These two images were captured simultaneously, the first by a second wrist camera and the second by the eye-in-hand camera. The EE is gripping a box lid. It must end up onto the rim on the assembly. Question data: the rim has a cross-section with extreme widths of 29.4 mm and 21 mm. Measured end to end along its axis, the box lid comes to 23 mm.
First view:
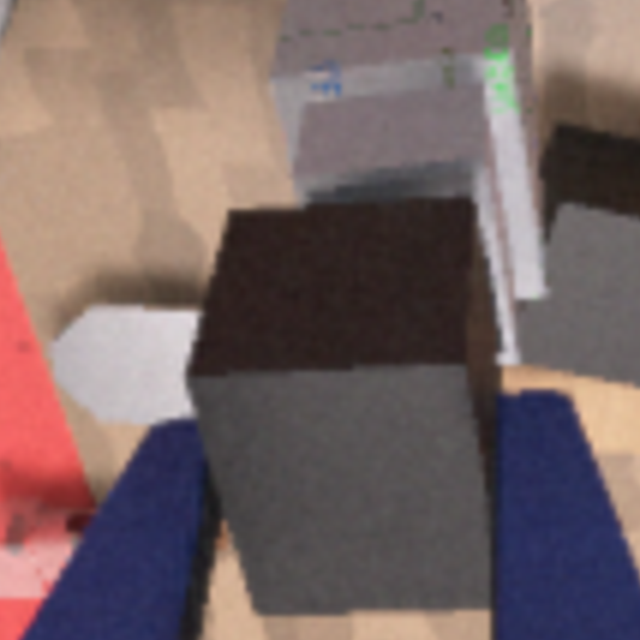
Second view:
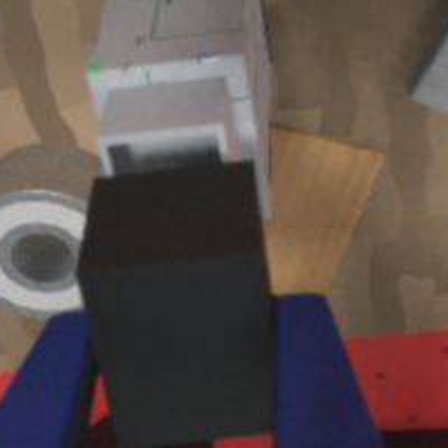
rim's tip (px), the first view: [408, 274]
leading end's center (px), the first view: [375, 322]
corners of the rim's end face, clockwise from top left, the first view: [290, 178], [484, 156], [518, 364], [339, 381]
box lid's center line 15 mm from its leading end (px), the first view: [361, 433]
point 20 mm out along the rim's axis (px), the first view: [401, 402]
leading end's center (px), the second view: [189, 253]
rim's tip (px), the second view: [175, 201]
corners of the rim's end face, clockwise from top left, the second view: [96, 137], [222, 123], [248, 261], [131, 273]
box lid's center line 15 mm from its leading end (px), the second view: [186, 317]
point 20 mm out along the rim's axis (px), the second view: [165, 284]
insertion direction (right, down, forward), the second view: [0.02, -0.49, 0.87]
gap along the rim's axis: 10.6 mm
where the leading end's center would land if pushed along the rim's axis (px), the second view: [193, 212]
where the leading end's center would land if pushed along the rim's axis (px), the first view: [381, 258]
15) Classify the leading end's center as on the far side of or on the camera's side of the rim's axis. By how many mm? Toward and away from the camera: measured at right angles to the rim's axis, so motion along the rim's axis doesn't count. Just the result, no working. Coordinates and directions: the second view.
1.8 mm to the far side
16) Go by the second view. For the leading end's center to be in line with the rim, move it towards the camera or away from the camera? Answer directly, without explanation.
towards
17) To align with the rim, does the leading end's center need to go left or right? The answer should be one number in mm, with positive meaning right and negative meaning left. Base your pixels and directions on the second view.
-3.2
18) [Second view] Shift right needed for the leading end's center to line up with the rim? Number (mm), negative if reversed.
-3.2
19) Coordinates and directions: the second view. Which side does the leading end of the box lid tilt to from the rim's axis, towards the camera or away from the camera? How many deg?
4° away
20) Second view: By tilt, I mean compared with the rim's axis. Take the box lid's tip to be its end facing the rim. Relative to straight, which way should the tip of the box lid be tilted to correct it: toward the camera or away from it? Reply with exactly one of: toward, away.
toward
